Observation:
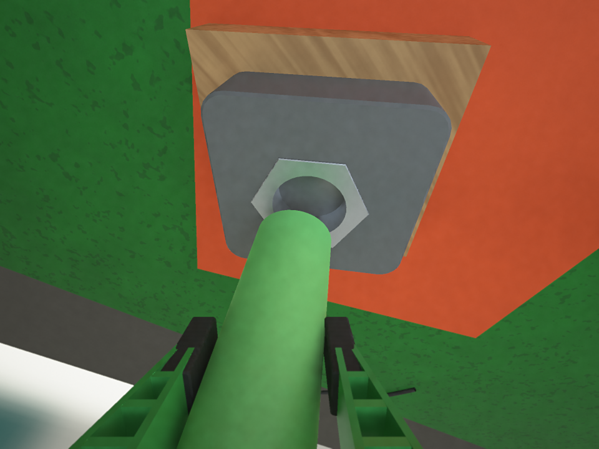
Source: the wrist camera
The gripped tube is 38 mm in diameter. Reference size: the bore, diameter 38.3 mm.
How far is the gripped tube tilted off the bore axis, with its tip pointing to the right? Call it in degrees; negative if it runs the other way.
0
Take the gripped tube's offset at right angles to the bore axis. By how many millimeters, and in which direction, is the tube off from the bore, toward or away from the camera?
13.0 mm away from the camera
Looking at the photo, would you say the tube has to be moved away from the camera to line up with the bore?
No
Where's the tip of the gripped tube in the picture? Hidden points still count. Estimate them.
(294, 239)
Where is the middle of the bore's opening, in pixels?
(308, 208)
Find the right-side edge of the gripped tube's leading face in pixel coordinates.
(330, 246)
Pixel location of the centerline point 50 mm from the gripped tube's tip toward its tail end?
(274, 329)
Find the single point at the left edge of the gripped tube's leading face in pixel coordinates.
(258, 232)
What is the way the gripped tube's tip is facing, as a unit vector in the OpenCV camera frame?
[0.13, -0.64, 0.76]
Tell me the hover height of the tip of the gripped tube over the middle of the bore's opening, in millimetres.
11.0 mm
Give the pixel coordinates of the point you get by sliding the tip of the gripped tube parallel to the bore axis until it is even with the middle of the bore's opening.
(297, 225)
